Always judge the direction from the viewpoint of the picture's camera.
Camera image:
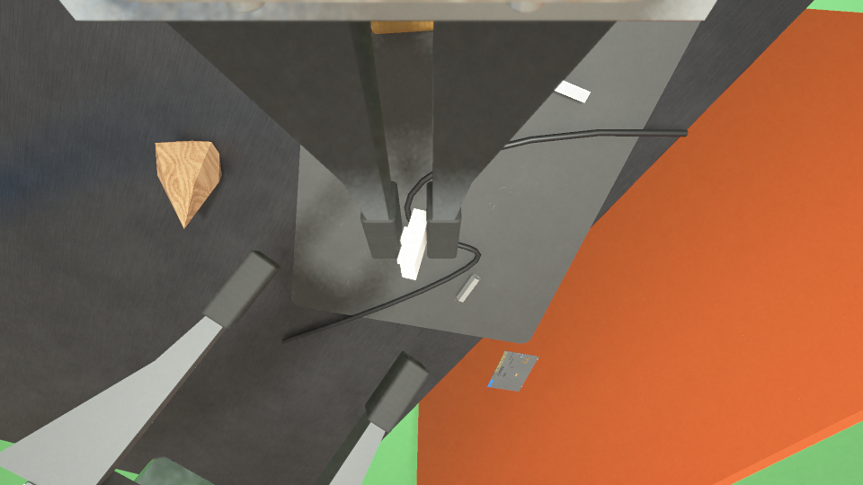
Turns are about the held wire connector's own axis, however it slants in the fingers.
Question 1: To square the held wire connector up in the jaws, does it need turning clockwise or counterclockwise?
counterclockwise
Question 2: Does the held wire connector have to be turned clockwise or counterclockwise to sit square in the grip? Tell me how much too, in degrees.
14° counterclockwise
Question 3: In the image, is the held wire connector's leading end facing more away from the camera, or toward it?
away
